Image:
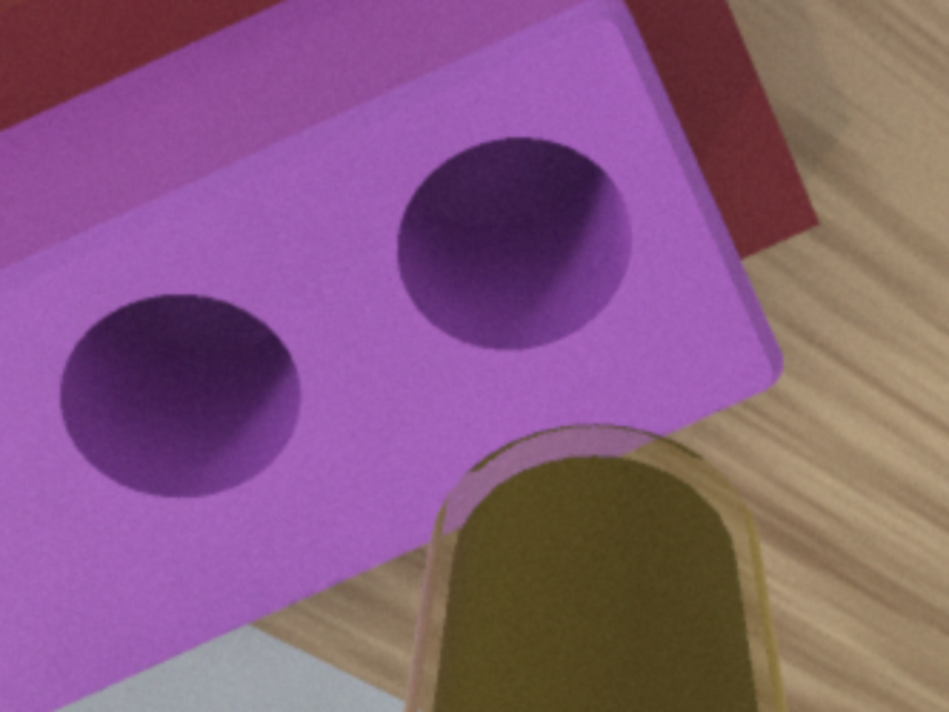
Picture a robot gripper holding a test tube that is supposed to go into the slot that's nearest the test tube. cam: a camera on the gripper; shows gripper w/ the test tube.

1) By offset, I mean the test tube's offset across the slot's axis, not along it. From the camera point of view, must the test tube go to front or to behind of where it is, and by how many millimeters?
To behind, 3.3 mm
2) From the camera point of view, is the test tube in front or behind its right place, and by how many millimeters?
In front, 3.3 mm
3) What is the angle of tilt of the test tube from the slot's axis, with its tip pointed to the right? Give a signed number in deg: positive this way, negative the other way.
8
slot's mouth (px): (515, 246)
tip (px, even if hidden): (594, 550)
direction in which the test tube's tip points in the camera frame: [0.02, -0.35, 0.94]
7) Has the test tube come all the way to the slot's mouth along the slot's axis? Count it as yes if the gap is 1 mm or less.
no
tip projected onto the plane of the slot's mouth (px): (519, 209)
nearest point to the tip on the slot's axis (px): (588, 601)
